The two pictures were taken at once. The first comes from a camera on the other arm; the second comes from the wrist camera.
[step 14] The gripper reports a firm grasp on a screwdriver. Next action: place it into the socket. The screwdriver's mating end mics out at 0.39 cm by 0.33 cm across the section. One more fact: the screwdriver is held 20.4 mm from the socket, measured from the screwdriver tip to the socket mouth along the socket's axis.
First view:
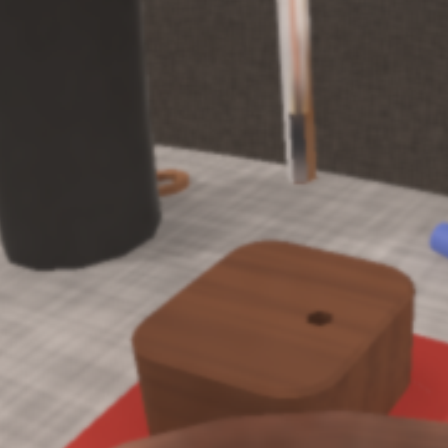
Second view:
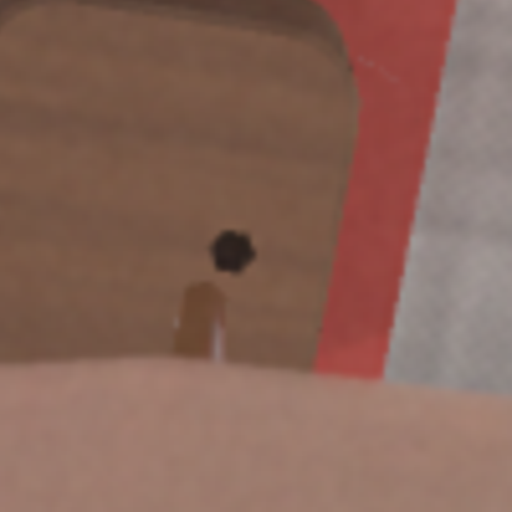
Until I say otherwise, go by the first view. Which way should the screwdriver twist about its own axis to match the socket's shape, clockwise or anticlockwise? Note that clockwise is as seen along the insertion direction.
Clockwise
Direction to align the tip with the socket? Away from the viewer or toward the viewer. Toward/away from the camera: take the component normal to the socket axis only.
Toward
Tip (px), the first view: (302, 180)
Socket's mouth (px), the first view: (319, 318)
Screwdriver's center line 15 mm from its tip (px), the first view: (296, 72)
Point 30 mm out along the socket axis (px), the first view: (314, 118)
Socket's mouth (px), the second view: (232, 252)
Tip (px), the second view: (202, 302)
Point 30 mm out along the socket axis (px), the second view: (238, 364)
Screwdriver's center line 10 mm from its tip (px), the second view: (199, 340)
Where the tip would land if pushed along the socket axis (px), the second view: (201, 231)
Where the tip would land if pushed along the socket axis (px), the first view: (307, 309)
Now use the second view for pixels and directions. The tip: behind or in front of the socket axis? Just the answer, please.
In front
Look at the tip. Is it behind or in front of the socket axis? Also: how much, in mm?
1.9 mm in front
